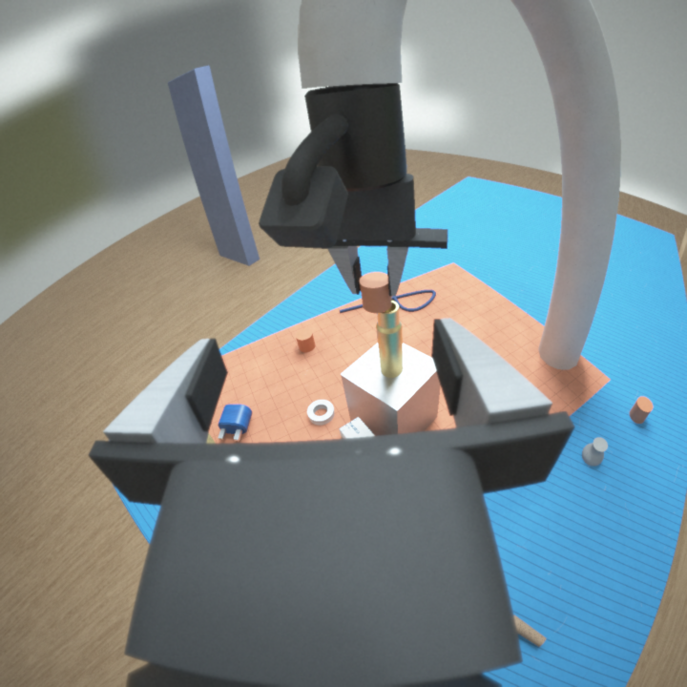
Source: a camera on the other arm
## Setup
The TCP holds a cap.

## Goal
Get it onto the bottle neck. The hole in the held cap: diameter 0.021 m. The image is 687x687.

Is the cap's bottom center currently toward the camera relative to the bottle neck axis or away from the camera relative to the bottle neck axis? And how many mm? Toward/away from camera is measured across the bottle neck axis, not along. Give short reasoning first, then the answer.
Bottom at [377, 304], bottle neck at [387, 306]
Gap along the axis ≈ 1.8 mm
Pushed straight on, it lands at [377, 306]
Its miss has a component of 1.2 px away from the camera
Scale that way ≈ 0.7 px/mm
Offset = 1.2 / 0.7 = 1.7 mm
Answer: away, 1.7 mm
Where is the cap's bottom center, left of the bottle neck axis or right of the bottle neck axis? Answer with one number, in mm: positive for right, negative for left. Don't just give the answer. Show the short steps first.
Bottom at [377, 304], bottle neck at [387, 306]
Gap along the axis ≈ 1.8 mm
Pushed straight on, it lands at [377, 306]
Its miss has a component of 10.0 px left
Scale that way ≈ 1.16 px/mm
Offset = 10.0 / 1.16 = 8.6 mm
Answer: -8.6
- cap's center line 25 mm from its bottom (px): [374, 280]
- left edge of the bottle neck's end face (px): [376, 307]
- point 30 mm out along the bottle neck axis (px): [385, 277]
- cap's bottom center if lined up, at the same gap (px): [387, 305]
